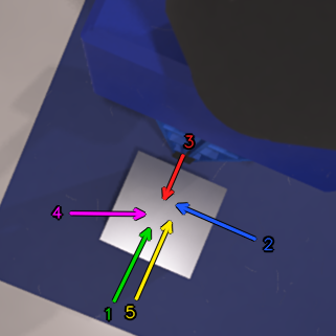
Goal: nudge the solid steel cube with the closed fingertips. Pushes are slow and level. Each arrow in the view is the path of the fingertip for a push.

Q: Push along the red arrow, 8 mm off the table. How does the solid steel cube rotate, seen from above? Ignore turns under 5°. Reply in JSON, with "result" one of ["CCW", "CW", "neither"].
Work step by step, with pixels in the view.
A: The push goes from (183, 155) to (164, 197).
In the view, it goes mostly down.
The center of mass is at (159, 214).
The push's line passes through the center of mass.
Pushing down, through the center of mass, slides it with almost no turn.
Answer: {"result": "neither"}
